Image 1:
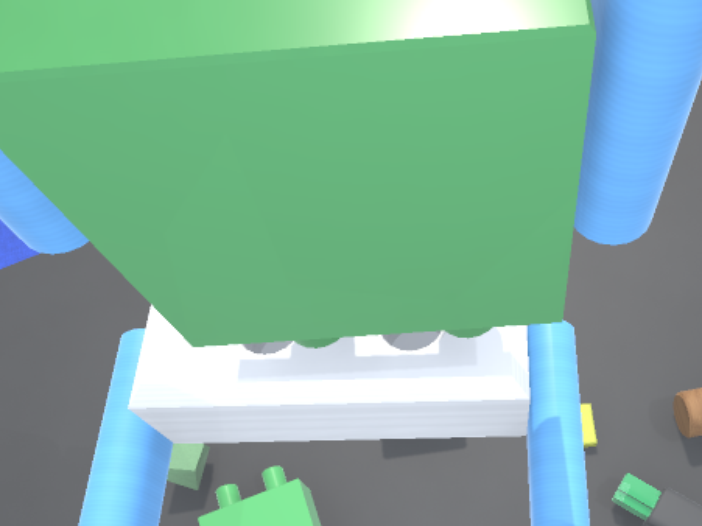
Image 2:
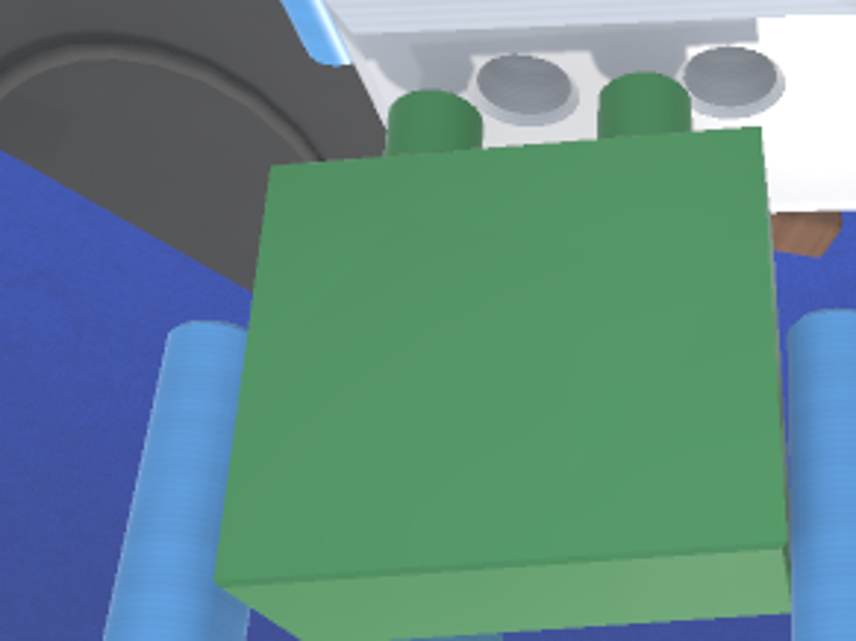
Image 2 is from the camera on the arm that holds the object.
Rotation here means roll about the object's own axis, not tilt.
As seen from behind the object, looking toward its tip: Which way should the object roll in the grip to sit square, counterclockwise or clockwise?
Clockwise

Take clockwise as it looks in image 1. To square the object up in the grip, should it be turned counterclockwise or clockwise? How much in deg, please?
Clockwise, 2 degrees

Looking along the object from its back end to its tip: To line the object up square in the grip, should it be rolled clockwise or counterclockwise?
Clockwise

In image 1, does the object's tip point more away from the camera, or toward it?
Away
